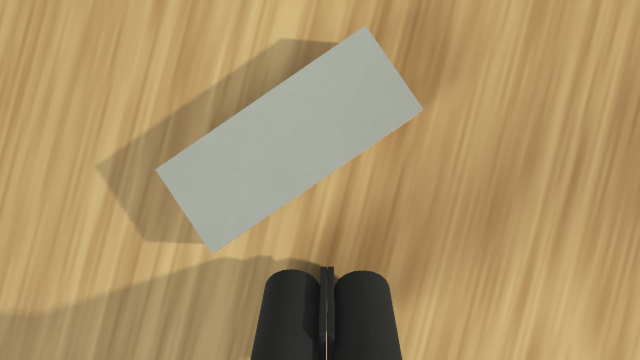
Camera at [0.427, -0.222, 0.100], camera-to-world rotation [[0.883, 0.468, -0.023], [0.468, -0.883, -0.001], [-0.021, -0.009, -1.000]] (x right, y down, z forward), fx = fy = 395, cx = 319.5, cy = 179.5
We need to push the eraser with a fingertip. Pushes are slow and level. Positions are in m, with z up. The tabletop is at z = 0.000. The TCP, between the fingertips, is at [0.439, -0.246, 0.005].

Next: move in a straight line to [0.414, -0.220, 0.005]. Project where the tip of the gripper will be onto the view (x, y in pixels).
[281, 150]

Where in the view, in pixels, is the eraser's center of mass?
[291, 142]

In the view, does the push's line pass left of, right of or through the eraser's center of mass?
Left of it

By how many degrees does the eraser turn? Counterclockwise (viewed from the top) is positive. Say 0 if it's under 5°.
-35
